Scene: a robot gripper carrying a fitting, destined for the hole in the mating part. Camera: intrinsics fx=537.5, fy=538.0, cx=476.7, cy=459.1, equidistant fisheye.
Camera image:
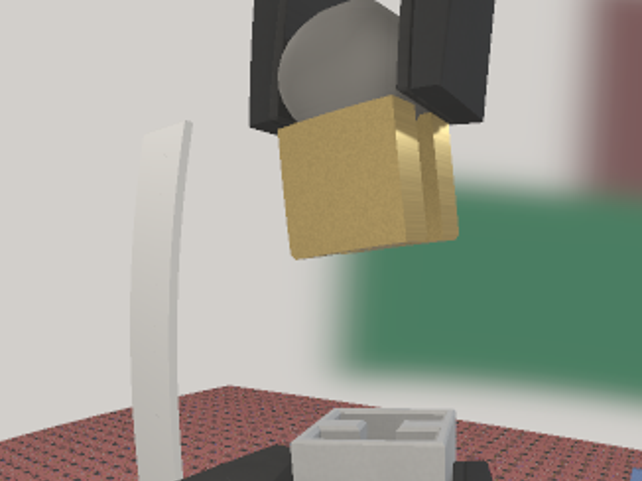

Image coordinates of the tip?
(378, 247)

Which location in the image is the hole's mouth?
(380, 422)

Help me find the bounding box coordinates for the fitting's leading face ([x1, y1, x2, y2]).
[304, 240, 451, 258]

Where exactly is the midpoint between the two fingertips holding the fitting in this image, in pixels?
(365, 119)

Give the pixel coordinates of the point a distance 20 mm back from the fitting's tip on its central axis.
(366, 121)

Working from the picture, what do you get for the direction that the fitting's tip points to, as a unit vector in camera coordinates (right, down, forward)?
[0.09, 0.92, 0.37]

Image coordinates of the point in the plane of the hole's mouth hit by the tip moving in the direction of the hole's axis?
(381, 427)

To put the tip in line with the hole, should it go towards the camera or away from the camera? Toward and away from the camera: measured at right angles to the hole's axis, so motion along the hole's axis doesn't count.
away

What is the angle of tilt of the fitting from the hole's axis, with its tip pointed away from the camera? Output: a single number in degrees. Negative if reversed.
3

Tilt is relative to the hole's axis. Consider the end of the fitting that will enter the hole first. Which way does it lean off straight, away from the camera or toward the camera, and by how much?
Away from the camera, 3°

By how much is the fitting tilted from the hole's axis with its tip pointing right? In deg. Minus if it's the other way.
7

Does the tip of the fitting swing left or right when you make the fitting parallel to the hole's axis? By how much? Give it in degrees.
7° left

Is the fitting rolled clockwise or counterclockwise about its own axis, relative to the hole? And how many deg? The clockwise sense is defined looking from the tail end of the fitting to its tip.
18° clockwise
